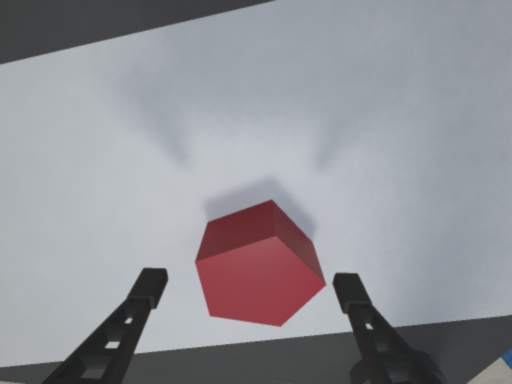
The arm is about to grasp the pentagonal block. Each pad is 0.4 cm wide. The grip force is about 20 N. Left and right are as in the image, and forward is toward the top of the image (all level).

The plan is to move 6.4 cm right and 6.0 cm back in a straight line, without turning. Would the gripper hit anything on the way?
No
